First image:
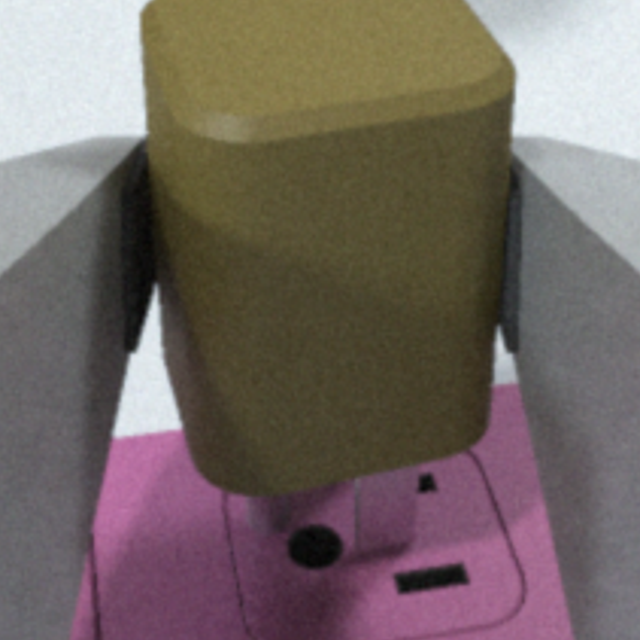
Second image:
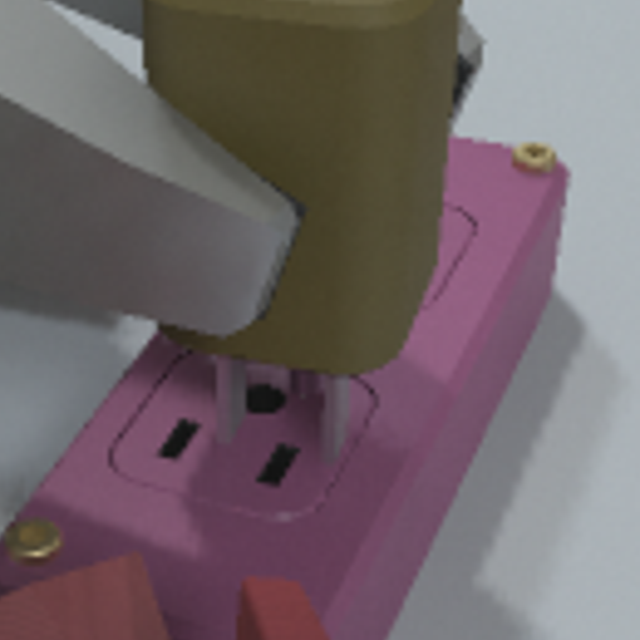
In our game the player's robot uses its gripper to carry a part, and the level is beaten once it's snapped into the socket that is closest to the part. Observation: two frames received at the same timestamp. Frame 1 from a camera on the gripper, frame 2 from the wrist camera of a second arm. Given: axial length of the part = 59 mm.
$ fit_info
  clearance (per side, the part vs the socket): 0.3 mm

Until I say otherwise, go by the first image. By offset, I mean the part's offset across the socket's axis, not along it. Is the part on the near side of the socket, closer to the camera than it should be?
No
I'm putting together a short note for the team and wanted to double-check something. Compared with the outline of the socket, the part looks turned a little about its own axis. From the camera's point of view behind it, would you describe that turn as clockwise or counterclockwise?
Counterclockwise
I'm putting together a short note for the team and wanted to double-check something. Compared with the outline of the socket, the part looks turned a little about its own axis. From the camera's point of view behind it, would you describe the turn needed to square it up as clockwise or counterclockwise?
Clockwise
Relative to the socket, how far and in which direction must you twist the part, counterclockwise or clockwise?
Twist it 5° clockwise.
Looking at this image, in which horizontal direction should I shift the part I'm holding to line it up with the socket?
To the right.
